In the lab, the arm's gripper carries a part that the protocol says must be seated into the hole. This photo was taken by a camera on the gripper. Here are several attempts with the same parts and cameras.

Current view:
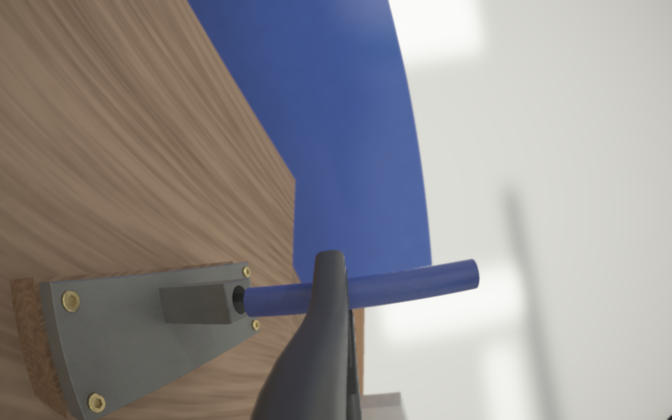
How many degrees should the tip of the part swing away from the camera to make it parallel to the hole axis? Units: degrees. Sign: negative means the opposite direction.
9
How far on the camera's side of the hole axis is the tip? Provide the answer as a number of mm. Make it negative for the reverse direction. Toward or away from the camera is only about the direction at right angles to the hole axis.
8
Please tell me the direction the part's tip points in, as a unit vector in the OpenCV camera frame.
[-0.99, 0.13, 0.06]
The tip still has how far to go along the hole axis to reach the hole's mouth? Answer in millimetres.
8 mm

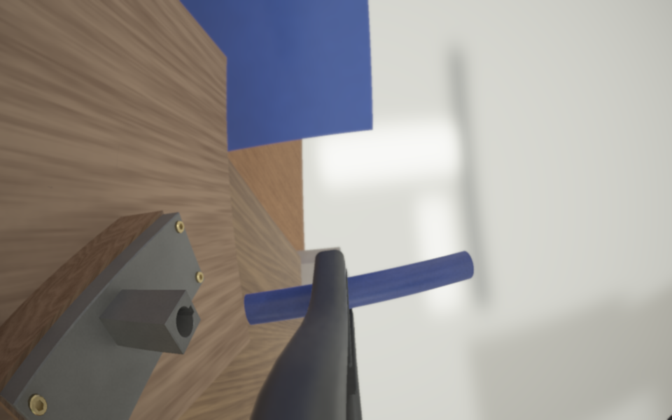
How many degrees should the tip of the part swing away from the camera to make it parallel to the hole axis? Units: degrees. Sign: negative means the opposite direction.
7
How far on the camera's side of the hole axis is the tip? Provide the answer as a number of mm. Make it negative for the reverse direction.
-1
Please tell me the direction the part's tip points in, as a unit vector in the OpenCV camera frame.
[-0.98, 0.17, -0.08]
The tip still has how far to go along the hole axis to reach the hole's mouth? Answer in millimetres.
21 mm

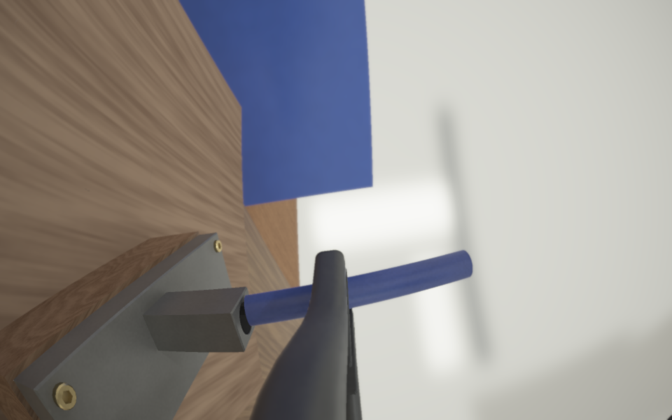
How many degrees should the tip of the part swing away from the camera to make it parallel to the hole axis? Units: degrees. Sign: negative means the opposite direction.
6
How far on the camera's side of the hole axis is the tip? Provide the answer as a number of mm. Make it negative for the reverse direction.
1
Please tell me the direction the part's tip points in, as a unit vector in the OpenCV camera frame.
[-0.98, 0.18, -0.11]
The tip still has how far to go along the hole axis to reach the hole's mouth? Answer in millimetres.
2 mm

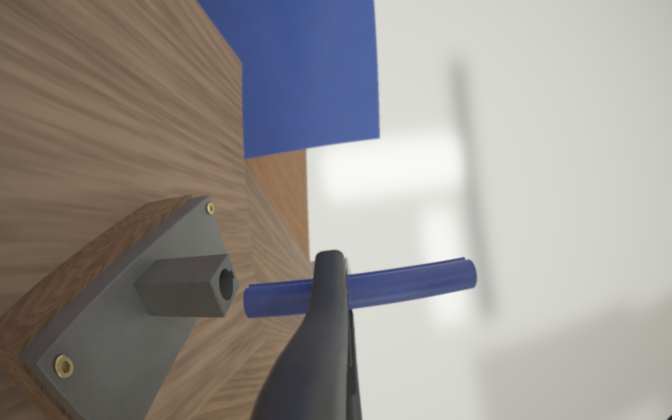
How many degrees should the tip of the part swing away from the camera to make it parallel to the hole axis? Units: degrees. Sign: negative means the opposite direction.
5
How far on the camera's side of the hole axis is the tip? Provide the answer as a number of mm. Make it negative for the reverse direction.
2
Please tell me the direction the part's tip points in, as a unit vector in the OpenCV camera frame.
[-0.99, 0.12, -0.02]
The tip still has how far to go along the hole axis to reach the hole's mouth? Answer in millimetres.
8 mm

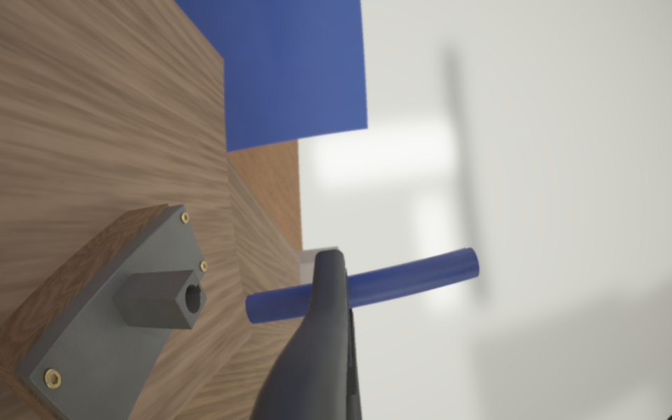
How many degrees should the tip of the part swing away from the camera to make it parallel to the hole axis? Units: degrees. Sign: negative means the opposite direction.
-2
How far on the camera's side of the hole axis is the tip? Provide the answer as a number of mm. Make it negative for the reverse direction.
2
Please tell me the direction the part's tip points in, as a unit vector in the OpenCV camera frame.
[-0.97, 0.22, 0.07]
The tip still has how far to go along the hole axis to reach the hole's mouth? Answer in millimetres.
22 mm

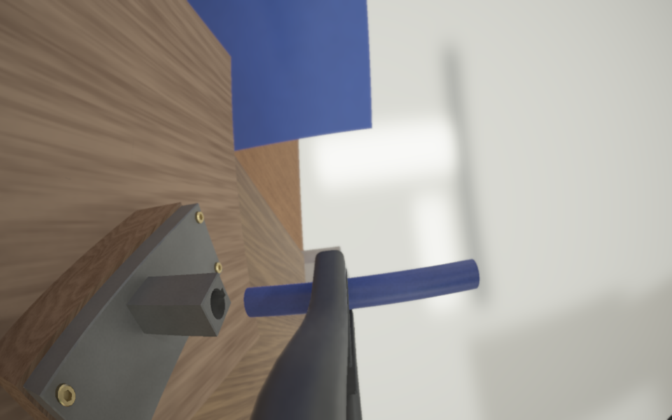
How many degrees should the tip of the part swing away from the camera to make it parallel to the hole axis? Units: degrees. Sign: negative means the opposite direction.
0
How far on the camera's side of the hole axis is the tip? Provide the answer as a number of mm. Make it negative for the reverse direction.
0
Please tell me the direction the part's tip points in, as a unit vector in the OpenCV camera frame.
[-0.99, 0.13, 0.06]
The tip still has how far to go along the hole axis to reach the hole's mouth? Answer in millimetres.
11 mm

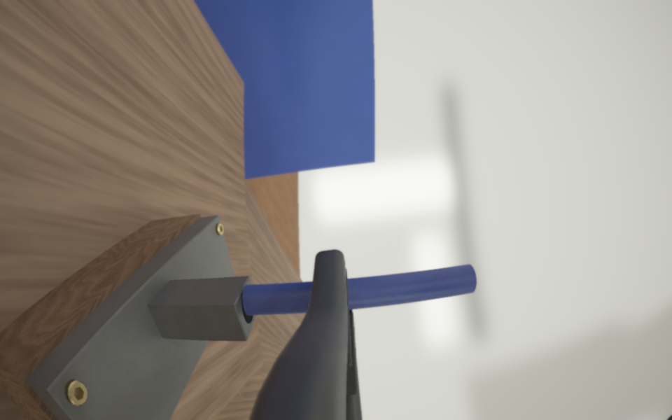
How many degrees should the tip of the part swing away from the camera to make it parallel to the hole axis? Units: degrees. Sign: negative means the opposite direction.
4
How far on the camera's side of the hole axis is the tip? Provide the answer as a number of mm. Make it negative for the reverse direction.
2
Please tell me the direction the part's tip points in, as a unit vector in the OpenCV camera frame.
[-1.00, 0.08, -0.02]
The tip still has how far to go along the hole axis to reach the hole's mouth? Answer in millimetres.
1 mm

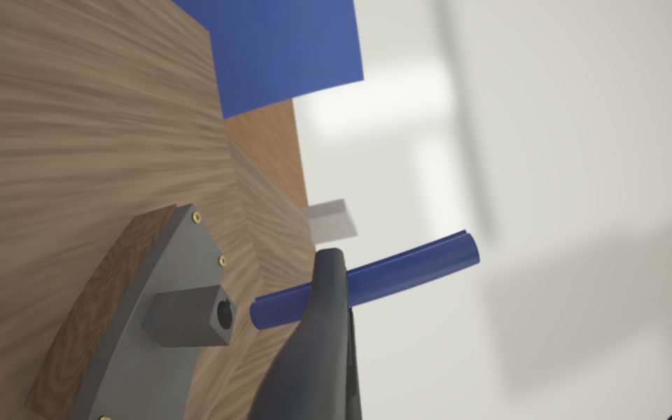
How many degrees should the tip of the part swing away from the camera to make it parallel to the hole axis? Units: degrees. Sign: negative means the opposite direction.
-6
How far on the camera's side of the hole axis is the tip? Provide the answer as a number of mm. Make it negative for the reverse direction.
1
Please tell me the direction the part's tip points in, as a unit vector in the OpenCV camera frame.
[-0.93, 0.34, 0.16]
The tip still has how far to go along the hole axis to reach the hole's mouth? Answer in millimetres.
12 mm
